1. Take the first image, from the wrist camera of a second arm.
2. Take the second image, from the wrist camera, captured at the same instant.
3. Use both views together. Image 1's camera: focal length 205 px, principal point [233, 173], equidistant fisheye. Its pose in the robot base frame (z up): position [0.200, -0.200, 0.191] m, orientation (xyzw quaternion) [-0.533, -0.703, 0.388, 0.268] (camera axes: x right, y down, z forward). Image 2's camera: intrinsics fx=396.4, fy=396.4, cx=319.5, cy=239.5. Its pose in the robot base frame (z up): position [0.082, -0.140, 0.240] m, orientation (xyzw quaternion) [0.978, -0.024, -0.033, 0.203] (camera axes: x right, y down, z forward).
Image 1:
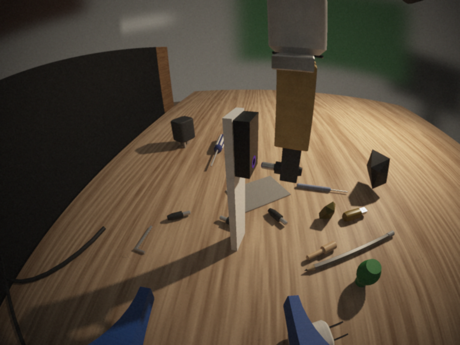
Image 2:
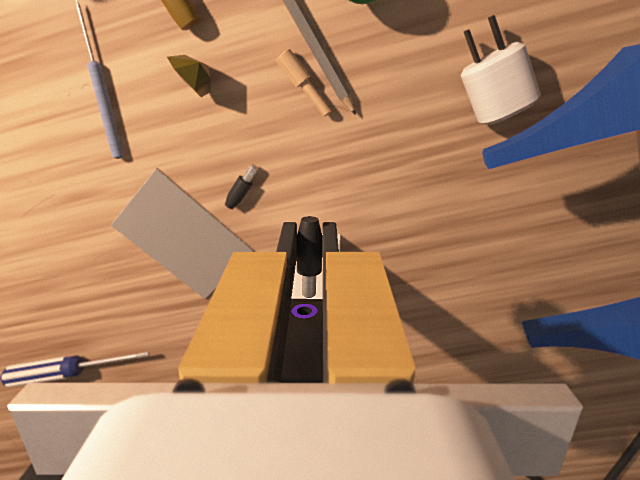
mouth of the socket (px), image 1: [253, 161]
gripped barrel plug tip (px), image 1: [261, 164]
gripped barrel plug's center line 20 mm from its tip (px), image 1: [286, 169]
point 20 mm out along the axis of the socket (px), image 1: [278, 165]
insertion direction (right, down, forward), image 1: [-0.94, -0.16, 0.31]
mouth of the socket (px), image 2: [304, 310]
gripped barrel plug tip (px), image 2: [308, 295]
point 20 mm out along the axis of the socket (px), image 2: [303, 265]
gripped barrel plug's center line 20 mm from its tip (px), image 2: [309, 248]
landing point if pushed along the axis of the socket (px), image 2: [309, 310]
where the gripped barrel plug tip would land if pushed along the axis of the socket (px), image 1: [253, 163]

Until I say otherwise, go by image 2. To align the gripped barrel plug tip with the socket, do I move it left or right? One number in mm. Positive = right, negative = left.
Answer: -1.8

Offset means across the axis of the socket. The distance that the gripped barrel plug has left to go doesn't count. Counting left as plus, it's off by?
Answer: -1.8 mm

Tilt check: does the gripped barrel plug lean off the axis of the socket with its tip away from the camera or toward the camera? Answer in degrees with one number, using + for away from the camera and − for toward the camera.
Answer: 0

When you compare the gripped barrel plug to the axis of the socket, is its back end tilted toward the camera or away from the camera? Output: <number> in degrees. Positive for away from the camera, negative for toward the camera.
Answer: 0

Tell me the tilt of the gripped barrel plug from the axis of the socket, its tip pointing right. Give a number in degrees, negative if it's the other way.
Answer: -1
